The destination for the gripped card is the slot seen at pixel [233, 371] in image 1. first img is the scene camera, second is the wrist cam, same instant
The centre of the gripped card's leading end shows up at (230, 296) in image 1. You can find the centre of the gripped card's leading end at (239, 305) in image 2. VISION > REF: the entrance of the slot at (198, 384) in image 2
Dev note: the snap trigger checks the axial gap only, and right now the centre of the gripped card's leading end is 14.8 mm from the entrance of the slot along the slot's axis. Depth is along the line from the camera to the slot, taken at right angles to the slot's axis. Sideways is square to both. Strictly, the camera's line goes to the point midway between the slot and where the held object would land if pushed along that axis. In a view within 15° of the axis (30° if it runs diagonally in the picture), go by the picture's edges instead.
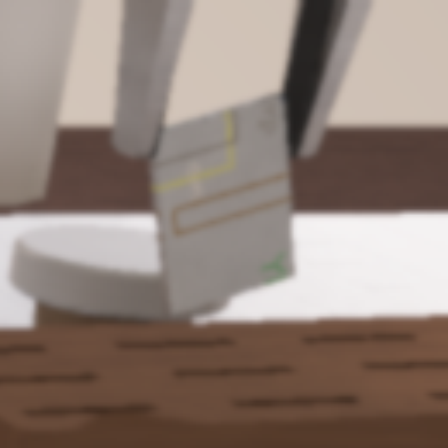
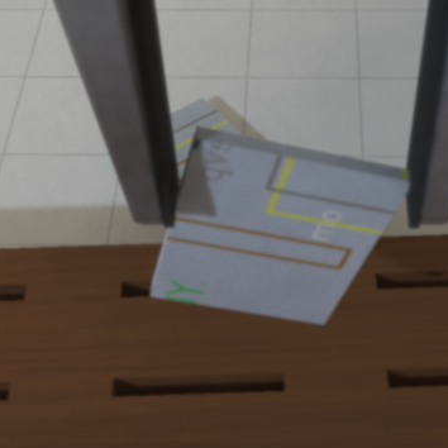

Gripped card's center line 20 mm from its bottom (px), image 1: (220, 182)
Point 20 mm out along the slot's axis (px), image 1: (259, 261)
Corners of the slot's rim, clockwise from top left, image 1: (167, 371), (288, 367), (299, 372), (177, 376)
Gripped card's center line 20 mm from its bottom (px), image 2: (277, 219)
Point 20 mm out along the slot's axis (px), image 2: (185, 300)
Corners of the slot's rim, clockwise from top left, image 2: (113, 378), (284, 372), (284, 391), (111, 396)
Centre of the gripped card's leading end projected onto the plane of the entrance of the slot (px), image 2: (243, 365)
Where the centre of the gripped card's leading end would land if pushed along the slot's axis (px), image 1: (211, 377)
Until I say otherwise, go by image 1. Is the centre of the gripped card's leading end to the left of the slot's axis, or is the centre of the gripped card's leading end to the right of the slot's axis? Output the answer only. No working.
Left
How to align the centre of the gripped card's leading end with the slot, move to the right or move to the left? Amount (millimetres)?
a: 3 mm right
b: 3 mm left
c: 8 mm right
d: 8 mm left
a
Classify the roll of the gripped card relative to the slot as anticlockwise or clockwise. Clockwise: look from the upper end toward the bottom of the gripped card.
Clockwise
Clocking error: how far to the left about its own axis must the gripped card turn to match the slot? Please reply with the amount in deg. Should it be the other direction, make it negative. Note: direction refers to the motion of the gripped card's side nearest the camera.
-3
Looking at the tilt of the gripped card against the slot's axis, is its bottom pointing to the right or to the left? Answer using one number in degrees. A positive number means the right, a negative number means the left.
17
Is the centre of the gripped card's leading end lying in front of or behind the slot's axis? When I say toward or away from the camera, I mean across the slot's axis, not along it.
In front
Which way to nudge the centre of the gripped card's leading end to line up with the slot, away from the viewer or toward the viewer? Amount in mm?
6 mm away
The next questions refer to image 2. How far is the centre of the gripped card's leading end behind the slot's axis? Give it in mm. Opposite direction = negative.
2
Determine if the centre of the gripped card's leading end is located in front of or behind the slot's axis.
Behind
